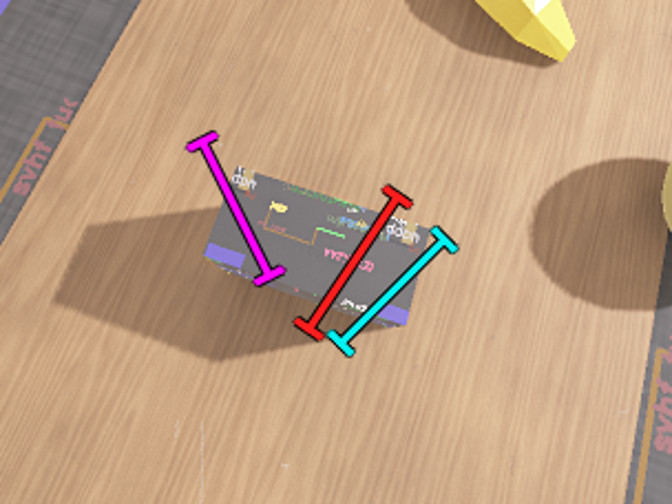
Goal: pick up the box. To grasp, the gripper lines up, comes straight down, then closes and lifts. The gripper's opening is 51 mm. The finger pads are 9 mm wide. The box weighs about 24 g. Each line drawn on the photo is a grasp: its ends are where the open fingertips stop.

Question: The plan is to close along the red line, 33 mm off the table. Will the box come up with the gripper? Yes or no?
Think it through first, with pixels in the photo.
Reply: Open fingertips: (308, 329) and (397, 197)
Way in: clear.
The fingers overlap it by 20 mm from their tips.
Width at the pads: 32 mm
Once gripped, the pads press on it about 15° from head-on.
Weight: about 24 g
Center of mass: (318, 253), 12 mm horizontally from the middle of where it's gripped
The pads can hold that.
Answer: Yes
